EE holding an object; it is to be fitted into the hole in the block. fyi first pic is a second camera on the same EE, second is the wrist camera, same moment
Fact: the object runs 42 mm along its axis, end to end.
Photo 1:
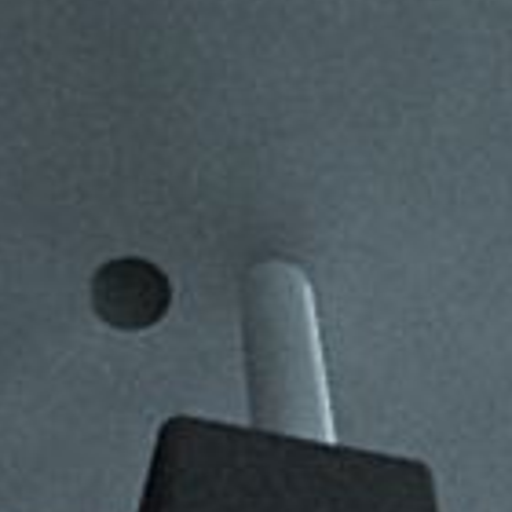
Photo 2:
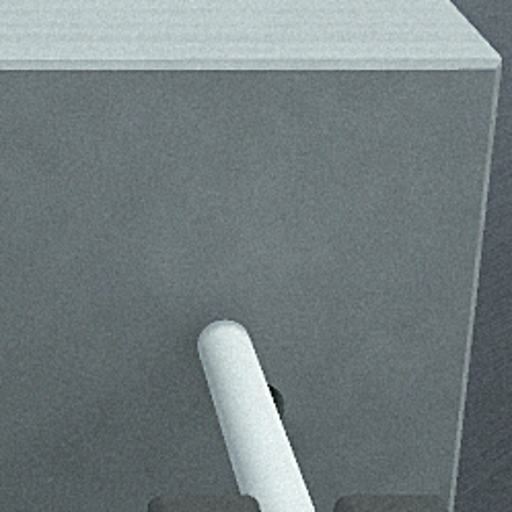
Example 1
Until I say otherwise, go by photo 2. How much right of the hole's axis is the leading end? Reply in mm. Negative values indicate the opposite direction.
-1.6
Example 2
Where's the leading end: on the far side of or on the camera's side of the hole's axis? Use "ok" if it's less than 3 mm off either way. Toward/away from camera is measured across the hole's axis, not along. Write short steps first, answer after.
Photo 2: leading end at (223, 343), hole at (256, 408)
Photo 1: leading end at (273, 293), hole at (129, 294)
Let g be the gap along the axis, d the offset away from photo 2's camera, and s the offset to the right in photo 2
s ≈ -1.6 mm
In photo 2 it looks -5.8 mm out along the axis: 0.58 g + 0.81 d + 0.01 s = -5.8
In photo 1 it looks 8.9 mm across the axis (right is positive): -1.0 d + 0.07 s = 8.9
Solving: g = 2.6 mm, d = -9.0 mm
Answer: camera's side
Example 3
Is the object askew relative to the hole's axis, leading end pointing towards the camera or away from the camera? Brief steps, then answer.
Leading end at (223, 343)
20 mm back along its center line: (269, 479)
If it were straight, that would be at (254, 493)
The difference has a component of 10.2 px towards the camera
At about 11.41 px/mm, that's 10.2 / 11.41 = 0.9 mm
Its rear end leans asin(0.9 / 20) = 3° that way, so its leading end points away from the camera
Answer: away
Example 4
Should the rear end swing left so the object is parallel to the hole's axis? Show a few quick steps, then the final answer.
Leading end at (223, 343)
20 mm back along its center line: (269, 479)
If it were straight, that would be at (254, 493)
The difference has a component of 17.4 px right
At about 13.69 px/mm, that's 17.4 / 13.69 = 1.3 mm
Its rear end leans asin(1.3 / 20) = 4° that way, so its leading end points left
Answer: yes
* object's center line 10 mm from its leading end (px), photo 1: (287, 396)
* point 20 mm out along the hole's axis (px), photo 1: (116, 494)
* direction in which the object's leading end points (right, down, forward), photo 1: [-0.06, -0.35, 0.94]
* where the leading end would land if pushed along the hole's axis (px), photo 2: (220, 327)
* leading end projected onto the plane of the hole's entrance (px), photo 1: (272, 271)
